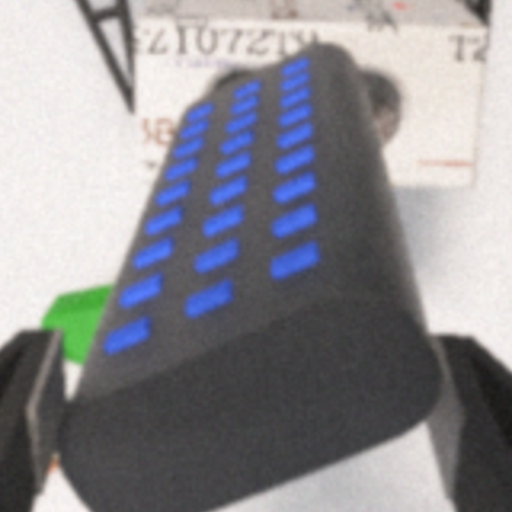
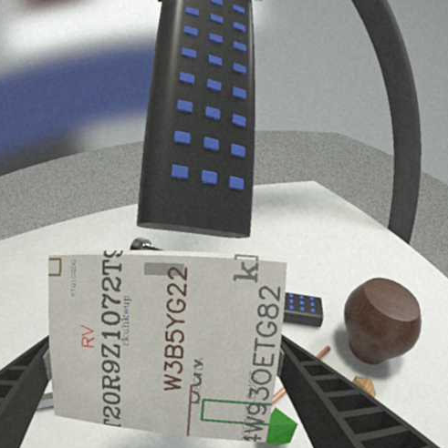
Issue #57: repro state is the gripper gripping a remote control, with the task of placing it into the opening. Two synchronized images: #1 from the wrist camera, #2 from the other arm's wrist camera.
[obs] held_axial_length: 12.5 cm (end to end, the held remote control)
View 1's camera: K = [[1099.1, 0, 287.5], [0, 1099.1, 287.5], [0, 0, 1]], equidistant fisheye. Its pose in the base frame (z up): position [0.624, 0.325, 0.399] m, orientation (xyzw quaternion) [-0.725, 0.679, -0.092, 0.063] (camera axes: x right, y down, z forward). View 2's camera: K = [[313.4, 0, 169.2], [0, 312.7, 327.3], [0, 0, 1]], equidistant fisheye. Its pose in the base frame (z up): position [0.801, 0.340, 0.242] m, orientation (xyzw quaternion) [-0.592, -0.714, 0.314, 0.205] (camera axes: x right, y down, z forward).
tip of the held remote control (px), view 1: [270, 108]
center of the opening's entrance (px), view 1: [305, 113]
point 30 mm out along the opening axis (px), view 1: [312, 155]
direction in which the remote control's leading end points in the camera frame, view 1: [0.01, -0.40, 0.92]
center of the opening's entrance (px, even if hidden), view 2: [173, 254]
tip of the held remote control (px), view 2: [195, 230]
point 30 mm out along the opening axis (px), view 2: [176, 173]
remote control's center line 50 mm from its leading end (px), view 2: [203, 102]
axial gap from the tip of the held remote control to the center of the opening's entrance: 8.2 mm
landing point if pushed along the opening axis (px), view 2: [194, 254]
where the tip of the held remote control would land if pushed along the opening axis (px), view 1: [270, 98]

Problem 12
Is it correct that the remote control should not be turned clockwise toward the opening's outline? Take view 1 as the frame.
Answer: No

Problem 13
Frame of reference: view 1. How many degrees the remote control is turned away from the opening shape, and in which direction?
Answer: 27° counterclockwise

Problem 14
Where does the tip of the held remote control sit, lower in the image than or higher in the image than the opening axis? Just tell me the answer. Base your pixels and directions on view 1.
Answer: higher

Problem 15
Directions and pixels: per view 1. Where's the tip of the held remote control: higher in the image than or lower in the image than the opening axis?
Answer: higher

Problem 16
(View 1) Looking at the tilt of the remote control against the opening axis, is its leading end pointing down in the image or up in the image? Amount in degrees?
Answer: down, 1 degree

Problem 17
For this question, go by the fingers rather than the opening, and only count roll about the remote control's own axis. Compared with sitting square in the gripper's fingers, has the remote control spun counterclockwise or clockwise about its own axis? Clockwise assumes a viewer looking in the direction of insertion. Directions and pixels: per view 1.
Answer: counterclockwise

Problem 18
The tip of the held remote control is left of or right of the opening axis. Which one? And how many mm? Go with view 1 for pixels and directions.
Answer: left, 7.4 mm

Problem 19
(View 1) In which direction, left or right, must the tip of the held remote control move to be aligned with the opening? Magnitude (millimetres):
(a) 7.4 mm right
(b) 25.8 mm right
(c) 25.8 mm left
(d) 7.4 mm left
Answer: a
